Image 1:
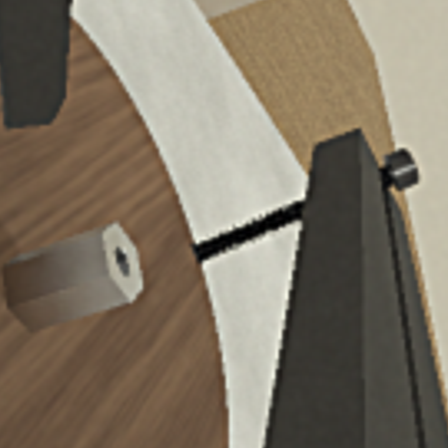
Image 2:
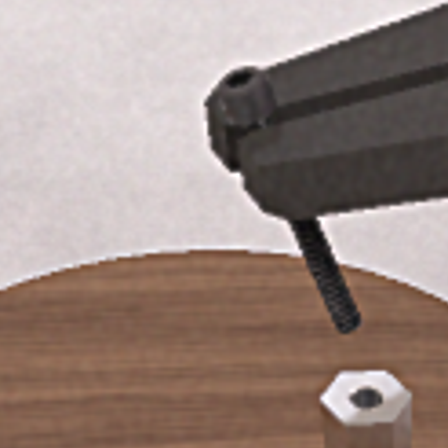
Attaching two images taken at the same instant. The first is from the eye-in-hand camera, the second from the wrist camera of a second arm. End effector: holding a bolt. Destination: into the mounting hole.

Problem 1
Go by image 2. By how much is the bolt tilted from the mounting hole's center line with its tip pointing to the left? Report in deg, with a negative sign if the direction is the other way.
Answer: -18
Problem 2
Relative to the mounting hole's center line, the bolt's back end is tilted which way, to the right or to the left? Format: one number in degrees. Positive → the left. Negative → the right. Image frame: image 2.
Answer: 18
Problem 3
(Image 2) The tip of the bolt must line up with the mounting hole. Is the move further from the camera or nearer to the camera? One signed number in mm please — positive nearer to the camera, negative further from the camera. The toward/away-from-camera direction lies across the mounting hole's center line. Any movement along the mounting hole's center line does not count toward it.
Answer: 2
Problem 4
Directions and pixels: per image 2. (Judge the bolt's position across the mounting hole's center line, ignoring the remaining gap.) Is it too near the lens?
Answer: No
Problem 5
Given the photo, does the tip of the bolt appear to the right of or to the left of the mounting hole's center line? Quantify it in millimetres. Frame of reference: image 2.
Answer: 1 mm left
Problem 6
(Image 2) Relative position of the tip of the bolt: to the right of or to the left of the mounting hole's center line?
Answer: left
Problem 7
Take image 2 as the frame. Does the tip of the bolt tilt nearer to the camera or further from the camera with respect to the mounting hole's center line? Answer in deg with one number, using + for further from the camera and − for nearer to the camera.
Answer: 2
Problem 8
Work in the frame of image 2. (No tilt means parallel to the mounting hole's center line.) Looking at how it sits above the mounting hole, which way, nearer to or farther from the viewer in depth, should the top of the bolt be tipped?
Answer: Away from the viewer
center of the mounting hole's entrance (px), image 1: [123, 261]
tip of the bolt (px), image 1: [194, 254]
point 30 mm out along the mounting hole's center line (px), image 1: [369, 182]
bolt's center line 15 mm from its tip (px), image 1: [315, 204]
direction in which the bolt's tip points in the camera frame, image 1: [-0.92, 0.38, -0.01]
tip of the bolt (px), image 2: [349, 325]
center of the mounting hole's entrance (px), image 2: [366, 397]
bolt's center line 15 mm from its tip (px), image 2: [294, 202]
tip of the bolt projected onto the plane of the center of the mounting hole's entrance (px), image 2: [352, 385]
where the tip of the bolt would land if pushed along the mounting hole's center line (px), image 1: [133, 273]
